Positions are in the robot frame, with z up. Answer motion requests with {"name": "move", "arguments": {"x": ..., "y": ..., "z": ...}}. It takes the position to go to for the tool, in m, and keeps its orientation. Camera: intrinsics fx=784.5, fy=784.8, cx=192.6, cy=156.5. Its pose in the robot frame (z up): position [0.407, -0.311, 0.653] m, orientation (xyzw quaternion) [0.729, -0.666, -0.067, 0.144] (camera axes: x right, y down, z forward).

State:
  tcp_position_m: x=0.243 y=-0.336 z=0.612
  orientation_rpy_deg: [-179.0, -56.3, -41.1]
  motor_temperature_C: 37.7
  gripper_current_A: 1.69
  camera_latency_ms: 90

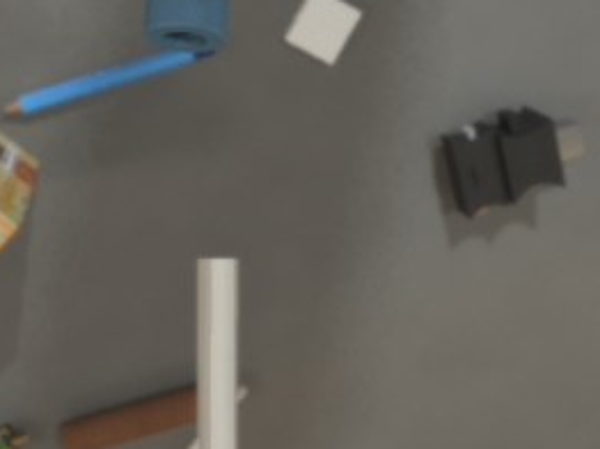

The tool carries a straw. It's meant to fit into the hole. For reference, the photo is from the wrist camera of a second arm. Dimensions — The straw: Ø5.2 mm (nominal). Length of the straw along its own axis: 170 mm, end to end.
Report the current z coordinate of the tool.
0.612 m
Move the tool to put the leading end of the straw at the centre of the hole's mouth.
{"name": "move", "arguments": {"x": 0.271, "y": -0.329, "z": 0.606}}
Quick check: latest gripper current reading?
1.69 A
